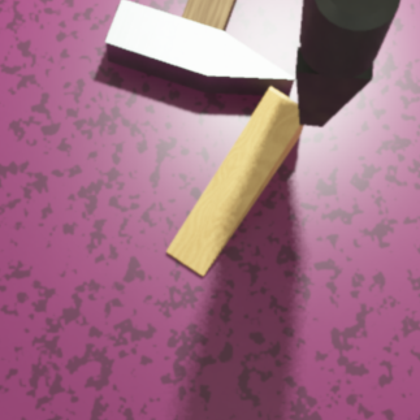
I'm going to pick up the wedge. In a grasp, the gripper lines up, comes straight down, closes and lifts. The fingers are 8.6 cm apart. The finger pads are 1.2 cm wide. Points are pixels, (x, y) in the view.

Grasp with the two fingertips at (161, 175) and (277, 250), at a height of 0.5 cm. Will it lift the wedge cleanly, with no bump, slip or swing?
Yes.
